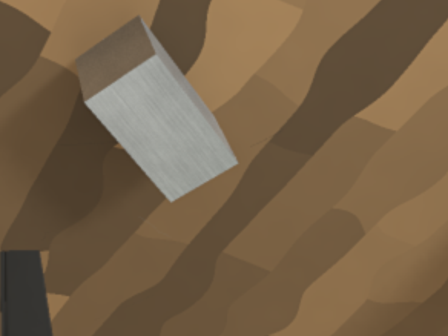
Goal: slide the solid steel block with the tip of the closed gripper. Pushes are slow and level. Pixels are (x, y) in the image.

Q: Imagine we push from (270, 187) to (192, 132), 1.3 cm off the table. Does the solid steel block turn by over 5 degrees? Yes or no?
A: No
